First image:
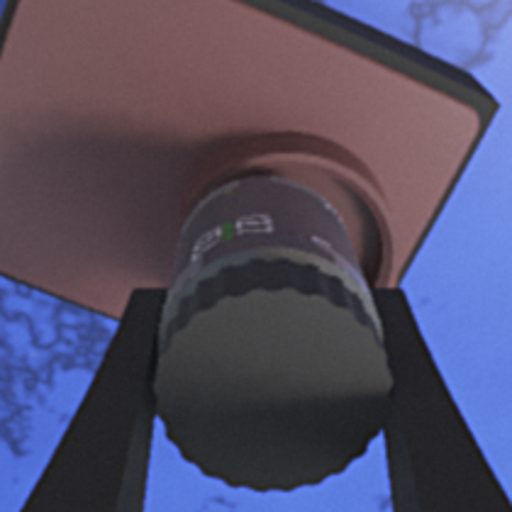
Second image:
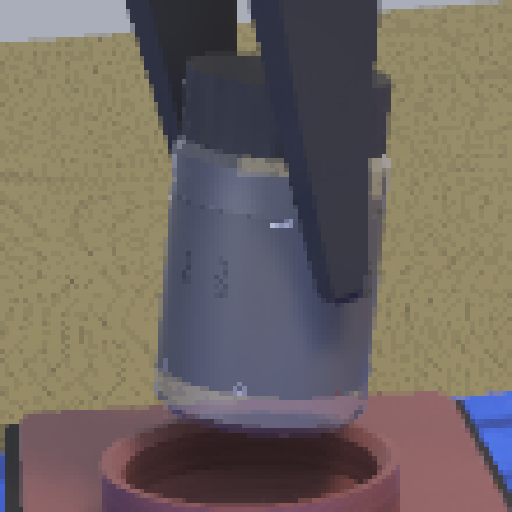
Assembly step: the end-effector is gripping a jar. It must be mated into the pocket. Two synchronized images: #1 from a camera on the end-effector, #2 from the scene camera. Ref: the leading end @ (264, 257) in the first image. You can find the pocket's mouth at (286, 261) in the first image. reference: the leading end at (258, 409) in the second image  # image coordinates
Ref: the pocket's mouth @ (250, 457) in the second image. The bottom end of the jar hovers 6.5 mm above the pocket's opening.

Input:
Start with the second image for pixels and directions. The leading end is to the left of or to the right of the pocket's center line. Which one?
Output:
right
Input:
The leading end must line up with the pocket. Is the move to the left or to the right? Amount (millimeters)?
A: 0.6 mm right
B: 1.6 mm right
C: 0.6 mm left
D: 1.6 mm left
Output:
D
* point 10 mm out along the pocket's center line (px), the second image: (249, 401)
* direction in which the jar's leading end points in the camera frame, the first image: [-0.03, -0.30, 0.95]
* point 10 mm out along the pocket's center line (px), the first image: (288, 284)
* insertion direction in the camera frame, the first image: [-0.01, -0.42, 0.91]
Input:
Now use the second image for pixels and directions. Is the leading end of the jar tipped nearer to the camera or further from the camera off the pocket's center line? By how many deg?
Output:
3° nearer
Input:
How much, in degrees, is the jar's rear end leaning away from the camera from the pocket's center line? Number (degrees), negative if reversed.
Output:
3
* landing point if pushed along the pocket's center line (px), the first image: (263, 243)
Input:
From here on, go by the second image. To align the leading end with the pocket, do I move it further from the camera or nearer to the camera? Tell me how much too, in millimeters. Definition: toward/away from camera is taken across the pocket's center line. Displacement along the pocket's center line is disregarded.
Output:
6.6 mm nearer
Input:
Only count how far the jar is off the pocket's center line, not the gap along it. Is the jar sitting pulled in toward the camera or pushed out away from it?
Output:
Pushed out away from the camera, 6.6 mm.
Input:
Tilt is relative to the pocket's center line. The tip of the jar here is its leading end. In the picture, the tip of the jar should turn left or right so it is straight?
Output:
right
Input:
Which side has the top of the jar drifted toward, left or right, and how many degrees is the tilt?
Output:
Right, 7°
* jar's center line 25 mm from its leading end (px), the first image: (267, 304)
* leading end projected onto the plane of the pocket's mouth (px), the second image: (259, 444)
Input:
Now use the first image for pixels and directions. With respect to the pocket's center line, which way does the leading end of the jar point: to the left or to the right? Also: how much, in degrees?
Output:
1° left
